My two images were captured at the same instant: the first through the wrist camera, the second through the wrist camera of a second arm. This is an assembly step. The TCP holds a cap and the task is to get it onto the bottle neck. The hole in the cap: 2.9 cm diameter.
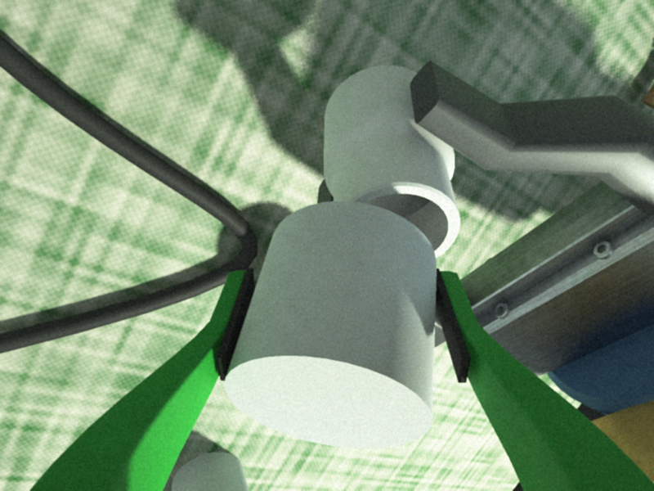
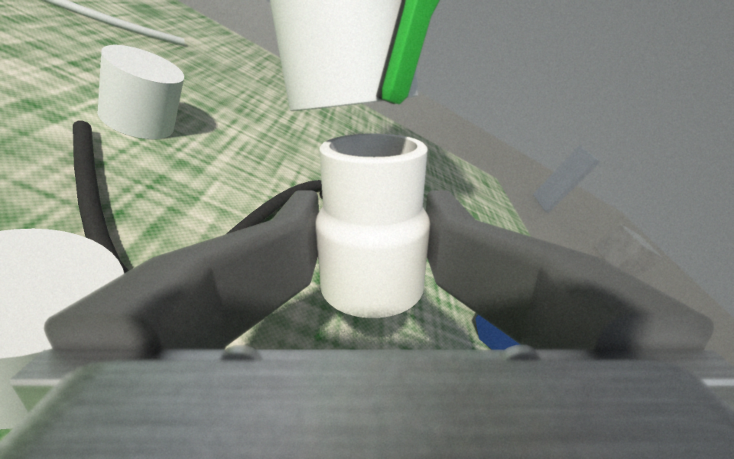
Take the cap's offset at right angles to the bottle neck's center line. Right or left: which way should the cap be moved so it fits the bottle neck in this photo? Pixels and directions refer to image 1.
right
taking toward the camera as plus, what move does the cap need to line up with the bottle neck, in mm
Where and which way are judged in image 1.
-1.9 mm
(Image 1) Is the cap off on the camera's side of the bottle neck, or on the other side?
the camera's side
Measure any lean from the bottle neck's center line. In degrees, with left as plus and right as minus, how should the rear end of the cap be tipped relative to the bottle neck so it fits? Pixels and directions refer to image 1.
-9°
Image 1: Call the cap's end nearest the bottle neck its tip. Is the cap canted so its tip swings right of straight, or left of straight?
Right
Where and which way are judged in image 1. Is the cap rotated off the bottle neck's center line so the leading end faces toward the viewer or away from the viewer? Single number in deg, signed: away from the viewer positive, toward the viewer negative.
0
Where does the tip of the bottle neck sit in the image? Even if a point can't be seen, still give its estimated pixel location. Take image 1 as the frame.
(396, 232)
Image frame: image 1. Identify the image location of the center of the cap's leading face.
(352, 260)
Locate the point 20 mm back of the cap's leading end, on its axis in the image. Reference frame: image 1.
(336, 346)
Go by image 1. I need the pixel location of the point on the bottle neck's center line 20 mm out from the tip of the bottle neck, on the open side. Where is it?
(405, 307)
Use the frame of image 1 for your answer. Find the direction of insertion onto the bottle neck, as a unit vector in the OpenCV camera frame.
[0.01, -0.74, 0.67]
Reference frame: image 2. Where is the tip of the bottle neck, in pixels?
(373, 144)
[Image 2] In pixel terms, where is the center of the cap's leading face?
(354, 103)
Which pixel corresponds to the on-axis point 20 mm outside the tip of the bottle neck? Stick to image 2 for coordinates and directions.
(374, 57)
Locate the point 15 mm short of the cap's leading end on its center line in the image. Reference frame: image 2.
(346, 40)
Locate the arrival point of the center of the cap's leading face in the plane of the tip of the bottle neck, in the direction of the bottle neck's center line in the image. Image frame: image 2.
(354, 137)
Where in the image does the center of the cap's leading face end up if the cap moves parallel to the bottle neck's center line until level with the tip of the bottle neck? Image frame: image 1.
(350, 229)
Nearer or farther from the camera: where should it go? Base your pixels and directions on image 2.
nearer
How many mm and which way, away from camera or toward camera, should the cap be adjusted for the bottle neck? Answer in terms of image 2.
8.6 mm toward the camera.
